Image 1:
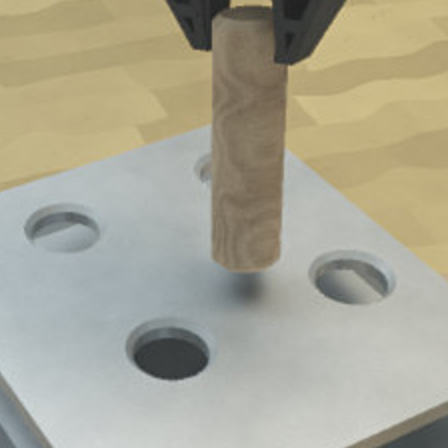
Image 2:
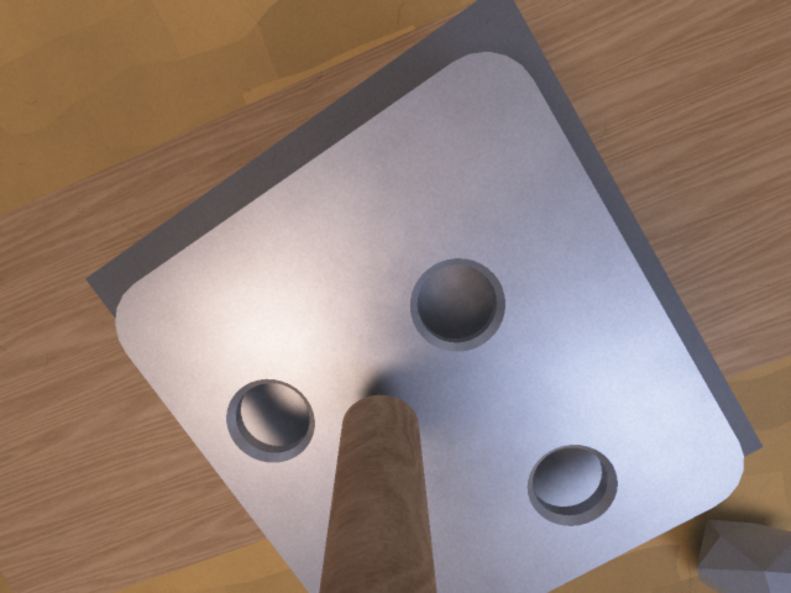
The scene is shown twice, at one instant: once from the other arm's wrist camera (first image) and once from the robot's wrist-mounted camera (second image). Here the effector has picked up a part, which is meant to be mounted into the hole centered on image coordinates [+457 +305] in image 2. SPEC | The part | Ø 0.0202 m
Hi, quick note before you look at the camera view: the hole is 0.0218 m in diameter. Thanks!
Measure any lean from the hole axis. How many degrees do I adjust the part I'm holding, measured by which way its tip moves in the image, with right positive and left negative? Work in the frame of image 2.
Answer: 2°
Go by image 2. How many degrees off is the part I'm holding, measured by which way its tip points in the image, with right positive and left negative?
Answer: -2°
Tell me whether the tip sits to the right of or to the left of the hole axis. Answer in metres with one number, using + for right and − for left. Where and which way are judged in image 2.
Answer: -0.0227
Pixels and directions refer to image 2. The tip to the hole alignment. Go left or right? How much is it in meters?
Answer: 0.0227 m right
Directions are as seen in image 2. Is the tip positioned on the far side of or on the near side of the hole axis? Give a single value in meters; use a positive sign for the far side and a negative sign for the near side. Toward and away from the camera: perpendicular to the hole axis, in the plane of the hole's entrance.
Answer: 0.0286
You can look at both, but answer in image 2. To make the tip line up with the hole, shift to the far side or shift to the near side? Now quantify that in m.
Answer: 0.0286 m to the near side
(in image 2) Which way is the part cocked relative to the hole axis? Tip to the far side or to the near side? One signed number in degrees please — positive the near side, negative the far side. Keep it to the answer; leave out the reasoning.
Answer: 13
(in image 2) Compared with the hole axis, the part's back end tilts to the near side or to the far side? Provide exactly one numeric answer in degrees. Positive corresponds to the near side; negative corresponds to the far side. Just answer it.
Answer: -13
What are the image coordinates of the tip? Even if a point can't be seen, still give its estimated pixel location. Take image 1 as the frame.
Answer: [245, 260]
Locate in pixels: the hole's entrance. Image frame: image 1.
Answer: [171, 348]
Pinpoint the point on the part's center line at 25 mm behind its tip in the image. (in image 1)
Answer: [247, 180]
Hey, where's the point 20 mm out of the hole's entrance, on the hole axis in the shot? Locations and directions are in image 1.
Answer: [174, 293]
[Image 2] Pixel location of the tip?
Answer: [380, 422]
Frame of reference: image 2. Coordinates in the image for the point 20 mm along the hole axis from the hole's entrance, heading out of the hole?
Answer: [466, 322]
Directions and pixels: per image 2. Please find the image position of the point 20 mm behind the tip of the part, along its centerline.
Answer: [379, 479]
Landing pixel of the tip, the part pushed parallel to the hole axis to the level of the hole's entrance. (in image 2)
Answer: [382, 409]
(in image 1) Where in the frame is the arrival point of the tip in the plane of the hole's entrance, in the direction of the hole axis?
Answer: [243, 281]
